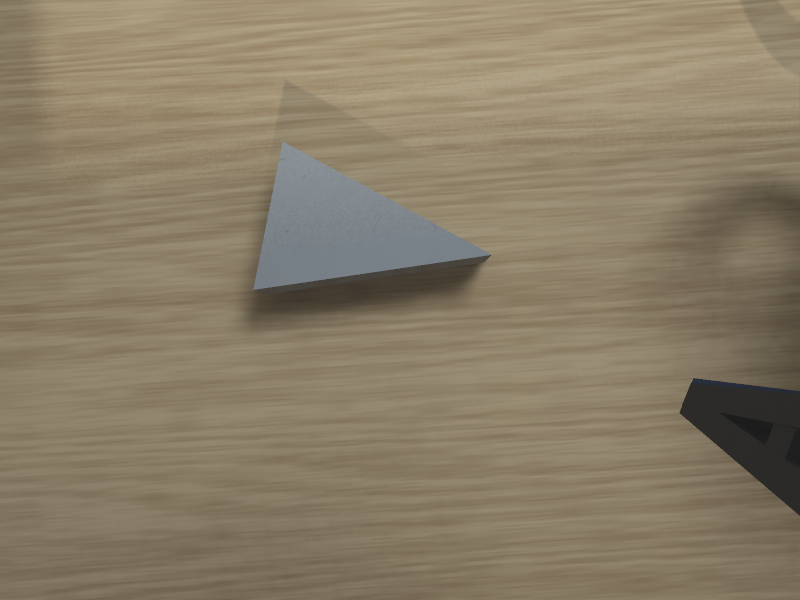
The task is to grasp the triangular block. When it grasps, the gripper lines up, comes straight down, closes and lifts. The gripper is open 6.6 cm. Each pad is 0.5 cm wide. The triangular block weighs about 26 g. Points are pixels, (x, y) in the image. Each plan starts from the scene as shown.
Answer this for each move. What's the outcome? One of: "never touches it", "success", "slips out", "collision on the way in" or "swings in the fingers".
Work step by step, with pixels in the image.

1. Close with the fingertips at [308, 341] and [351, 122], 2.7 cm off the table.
Way in: clear.
Between the pads: nothing. They close 0.9 cm short of it.
Answer: never touches it

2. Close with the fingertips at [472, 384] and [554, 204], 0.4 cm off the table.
Way in: clear.
Between the pads: nothing. They close 1.0 cm to the side of it.
Answer: never touches it

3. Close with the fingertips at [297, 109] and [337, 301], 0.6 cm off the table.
Way in: clear.
The fingers overlap it by 1.2 cm from their tips.
Width at the pads: 4.3 cm
Once gripped, the pads press on it about 20° from head-on.
Weight: about 26 g
Center of mass: [345, 233], 1.0 cm horizontally from the middle of where it's gripped
The pads can hold that.
Answer: success

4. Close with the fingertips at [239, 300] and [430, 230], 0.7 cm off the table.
Way in: a finger hits the triangular block at [433, 223].
Answer: collision on the way in

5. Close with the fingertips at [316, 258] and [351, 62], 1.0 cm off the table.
Way in: a finger hits the triangular block at [304, 255].
Answer: collision on the way in
